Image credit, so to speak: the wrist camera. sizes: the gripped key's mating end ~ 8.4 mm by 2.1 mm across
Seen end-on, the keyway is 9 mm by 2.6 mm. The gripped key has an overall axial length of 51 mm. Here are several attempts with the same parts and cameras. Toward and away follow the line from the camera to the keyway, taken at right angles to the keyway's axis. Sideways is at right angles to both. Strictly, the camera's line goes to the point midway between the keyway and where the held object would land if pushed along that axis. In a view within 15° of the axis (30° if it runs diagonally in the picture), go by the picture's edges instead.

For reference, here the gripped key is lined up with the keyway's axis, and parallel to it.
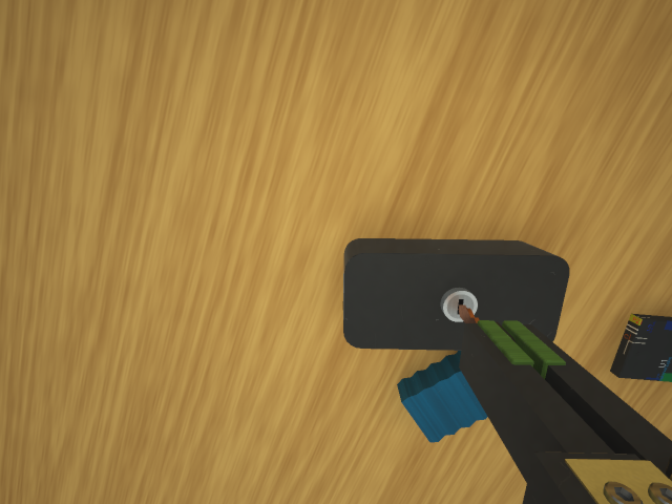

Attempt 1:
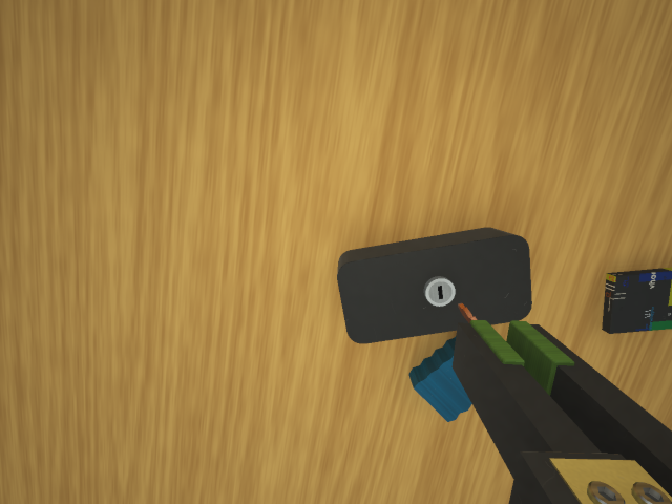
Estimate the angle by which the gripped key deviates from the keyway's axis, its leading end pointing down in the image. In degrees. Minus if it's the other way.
-4
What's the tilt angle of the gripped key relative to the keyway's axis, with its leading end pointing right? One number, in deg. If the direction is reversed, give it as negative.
-1
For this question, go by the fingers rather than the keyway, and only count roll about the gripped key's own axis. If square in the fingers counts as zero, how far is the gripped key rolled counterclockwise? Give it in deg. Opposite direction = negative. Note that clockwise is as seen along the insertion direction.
25
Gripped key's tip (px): (460, 305)
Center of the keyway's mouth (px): (440, 292)

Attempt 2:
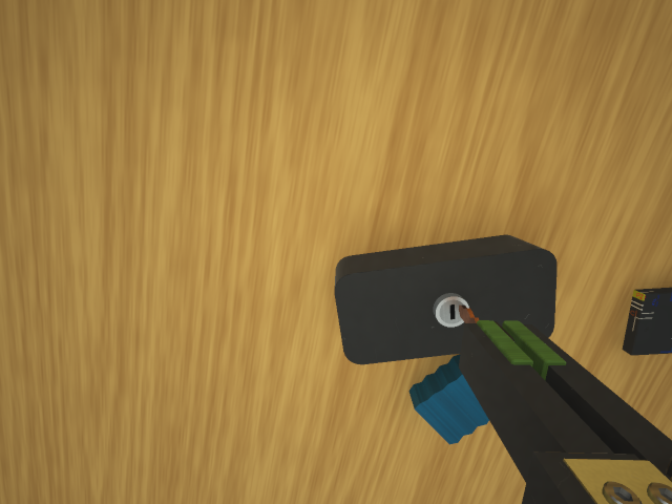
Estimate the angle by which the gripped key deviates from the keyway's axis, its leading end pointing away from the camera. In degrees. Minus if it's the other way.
0
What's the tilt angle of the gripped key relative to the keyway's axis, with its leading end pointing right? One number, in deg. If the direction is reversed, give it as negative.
0
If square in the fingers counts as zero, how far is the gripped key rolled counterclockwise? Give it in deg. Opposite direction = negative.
1
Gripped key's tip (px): (460, 307)
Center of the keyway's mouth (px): (452, 312)

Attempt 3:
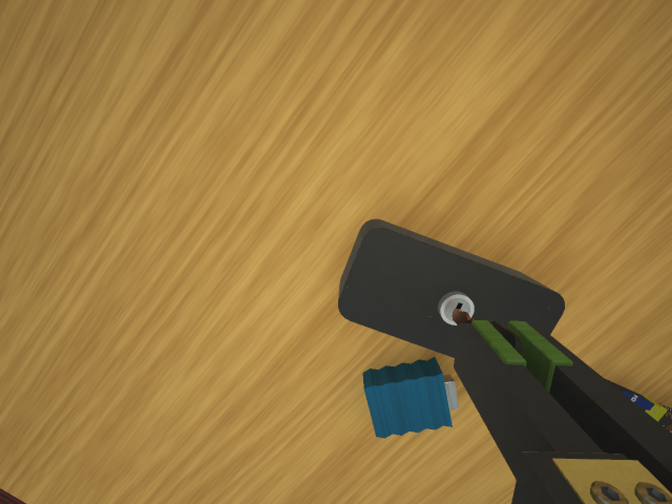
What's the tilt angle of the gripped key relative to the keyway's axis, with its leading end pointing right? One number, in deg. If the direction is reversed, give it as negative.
-5
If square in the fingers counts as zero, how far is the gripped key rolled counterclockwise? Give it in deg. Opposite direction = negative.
-18
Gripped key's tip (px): (455, 311)
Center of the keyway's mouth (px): (457, 310)

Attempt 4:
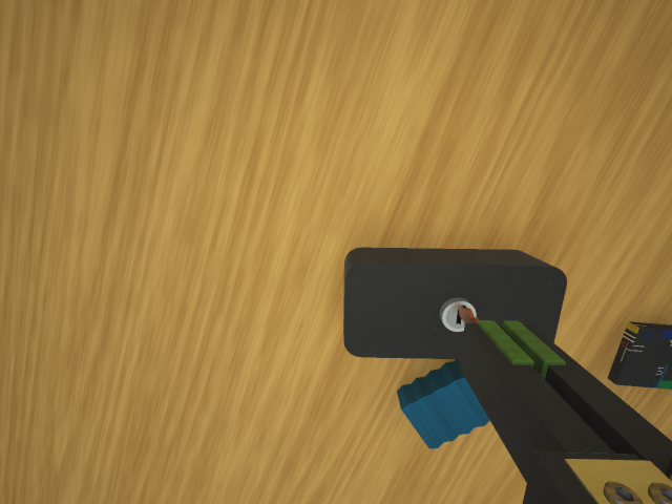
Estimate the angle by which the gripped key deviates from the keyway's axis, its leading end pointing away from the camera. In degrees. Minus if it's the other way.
0
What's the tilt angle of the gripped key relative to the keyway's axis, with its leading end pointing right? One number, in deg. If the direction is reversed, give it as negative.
0
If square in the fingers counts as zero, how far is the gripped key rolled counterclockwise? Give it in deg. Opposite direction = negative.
0
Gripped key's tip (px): (460, 307)
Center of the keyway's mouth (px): (459, 316)

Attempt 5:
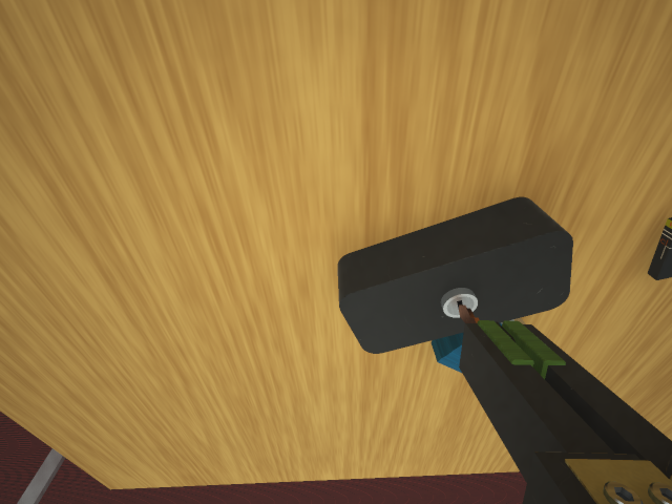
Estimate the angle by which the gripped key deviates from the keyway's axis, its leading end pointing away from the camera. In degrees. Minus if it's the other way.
20
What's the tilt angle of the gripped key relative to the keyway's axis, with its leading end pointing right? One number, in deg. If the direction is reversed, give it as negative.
-8
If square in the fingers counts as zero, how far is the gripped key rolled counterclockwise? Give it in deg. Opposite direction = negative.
0
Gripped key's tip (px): (460, 307)
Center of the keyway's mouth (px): (460, 306)

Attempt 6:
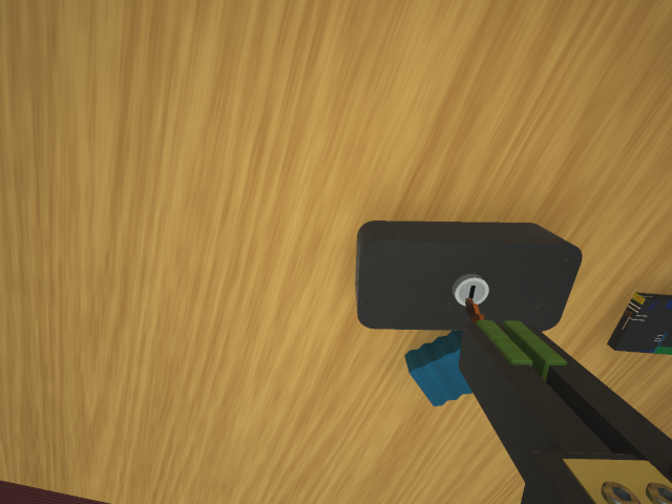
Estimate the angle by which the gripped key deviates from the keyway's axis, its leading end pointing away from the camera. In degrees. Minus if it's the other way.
4
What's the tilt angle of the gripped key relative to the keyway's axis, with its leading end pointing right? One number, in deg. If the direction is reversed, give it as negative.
2
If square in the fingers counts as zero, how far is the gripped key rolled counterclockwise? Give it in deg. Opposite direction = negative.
0
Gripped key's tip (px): (467, 300)
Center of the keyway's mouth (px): (471, 292)

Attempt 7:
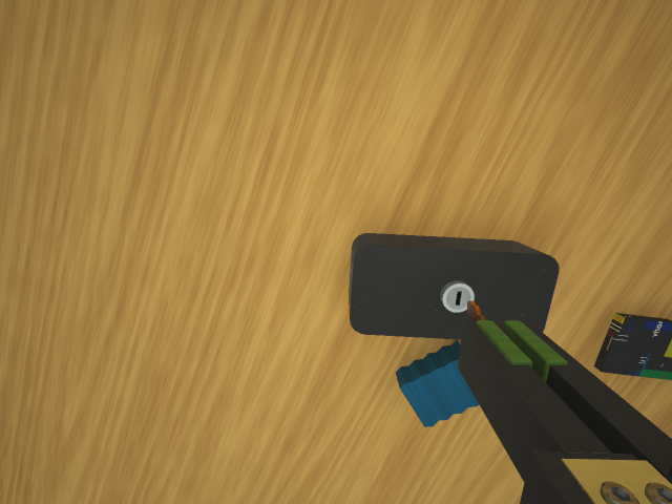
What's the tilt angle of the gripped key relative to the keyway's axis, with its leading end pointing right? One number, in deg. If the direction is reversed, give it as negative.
7
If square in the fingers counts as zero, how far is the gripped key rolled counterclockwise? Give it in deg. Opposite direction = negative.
-1
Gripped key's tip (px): (469, 302)
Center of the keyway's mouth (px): (458, 298)
